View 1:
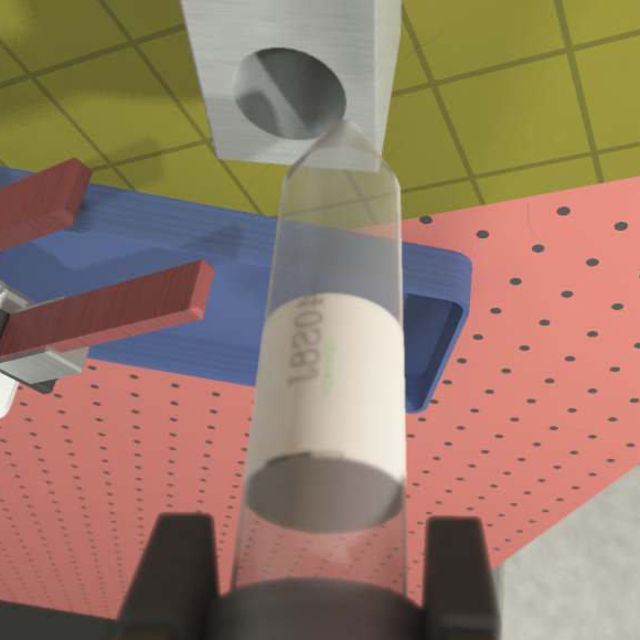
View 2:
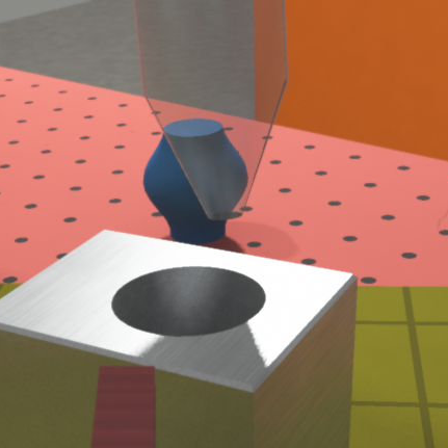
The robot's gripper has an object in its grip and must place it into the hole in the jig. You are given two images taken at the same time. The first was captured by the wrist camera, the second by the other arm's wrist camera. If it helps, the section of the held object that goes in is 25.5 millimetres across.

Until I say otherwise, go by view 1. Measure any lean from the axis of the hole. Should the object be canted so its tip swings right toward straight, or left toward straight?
Right
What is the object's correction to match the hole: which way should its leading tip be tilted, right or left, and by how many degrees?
Right, 4 degrees
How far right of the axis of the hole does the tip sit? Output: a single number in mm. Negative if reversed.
14.6
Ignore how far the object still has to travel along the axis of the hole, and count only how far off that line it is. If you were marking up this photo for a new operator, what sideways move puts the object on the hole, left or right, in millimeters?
Left, 14.6 mm
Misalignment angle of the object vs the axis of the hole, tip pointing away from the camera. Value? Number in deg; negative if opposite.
8
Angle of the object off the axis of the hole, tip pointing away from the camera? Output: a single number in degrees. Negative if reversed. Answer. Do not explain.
8
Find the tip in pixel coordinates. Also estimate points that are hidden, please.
[344, 130]
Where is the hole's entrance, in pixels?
[289, 96]
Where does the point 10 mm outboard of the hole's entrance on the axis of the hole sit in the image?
[281, 125]
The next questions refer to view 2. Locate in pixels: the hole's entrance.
[188, 298]
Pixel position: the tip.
[225, 215]
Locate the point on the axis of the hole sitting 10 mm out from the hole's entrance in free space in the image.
[185, 247]
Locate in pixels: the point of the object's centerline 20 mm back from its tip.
[216, 104]
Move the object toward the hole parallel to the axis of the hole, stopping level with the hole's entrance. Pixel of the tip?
[226, 265]
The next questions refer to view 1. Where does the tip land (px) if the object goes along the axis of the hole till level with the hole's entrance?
[350, 101]
